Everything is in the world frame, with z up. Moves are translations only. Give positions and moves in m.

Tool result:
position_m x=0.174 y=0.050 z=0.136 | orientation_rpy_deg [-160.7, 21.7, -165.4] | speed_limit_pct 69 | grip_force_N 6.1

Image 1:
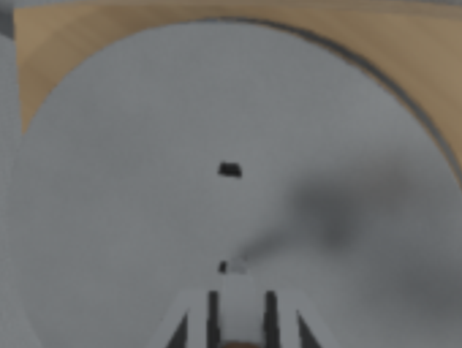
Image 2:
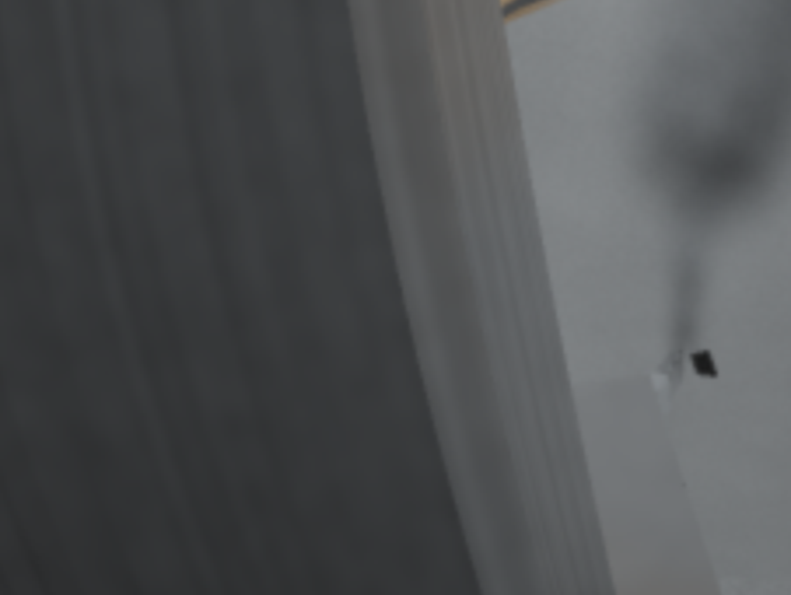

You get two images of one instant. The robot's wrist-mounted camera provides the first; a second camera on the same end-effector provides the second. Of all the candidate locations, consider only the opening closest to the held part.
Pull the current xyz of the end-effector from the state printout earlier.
x=0.174 y=0.050 z=0.136
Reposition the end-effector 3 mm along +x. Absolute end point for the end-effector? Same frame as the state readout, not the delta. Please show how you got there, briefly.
Now at x=0.174 y=0.050 z=0.136
Move by x=0.003 y=0.000 z=0.000
x: 0.174 + 0.003 = 0.177
y: 0.050 + 0.000 = 0.050
z: 0.136 + 0.000 = 0.136
Final answer: x=0.177 y=0.050 z=0.136
